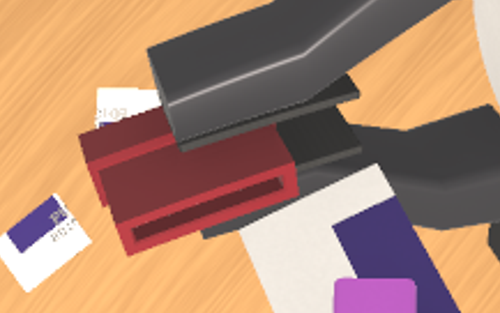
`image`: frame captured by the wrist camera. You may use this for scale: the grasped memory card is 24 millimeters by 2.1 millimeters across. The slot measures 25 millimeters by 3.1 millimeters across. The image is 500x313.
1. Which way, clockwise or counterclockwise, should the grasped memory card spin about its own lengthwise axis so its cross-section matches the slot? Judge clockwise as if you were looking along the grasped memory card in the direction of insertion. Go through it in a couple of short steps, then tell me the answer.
Across its leading end, its midline runs from [240, 232] to [377, 166]
Matched to the slot, that would run from [236, 223] to [378, 175]
So it's rolled about 13° counterclockwise
Answer: Clockwise
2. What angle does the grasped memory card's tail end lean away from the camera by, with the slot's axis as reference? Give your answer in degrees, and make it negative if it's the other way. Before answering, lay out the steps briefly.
Leading end at [308, 198]
10 mm back along its center line: [333, 247]
If it were straight, that would be at [333, 241]
The difference has a component of 6.1 px farther from the camera
At about 4.19 px/mm, that's 6.1 / 4.19 = 1.5 mm
Its tail end leans asin(1.5 / 10) = 9° that way, so its leading end points closer to the camera
Answer: 9
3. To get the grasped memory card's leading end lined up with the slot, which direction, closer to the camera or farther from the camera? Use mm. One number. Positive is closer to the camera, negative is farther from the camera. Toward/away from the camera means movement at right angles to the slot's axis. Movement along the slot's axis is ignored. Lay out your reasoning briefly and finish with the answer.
Leading end at [308, 198], slot at [209, 209]
Gap along the axis ≈ 4.5 mm
Pushed straight in, it lands at [298, 181]
Its miss has a component of 15.5 px farther from the camera
Scale that way ≈ 4.4 px/mm
Offset = 15.5 / 4.4 = 3.5 mm
Answer: 3.5
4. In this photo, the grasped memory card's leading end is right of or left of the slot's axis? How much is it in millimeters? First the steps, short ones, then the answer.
Leading end at [308, 198], slot at [209, 209]
Gap along the axis ≈ 4.5 mm
Pushed straight in, it lands at [298, 181]
Its miss has a component of 92.1 px right
Scale that way ≈ 6.33 px/mm
Offset = 92.1 / 6.33 = 14.5 mm
Answer: Right, 14.5 mm
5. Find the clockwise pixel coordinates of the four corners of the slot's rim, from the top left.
[132, 229], [282, 176], [284, 190], [137, 243]
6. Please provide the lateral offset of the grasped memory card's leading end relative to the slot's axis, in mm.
15.0 mm
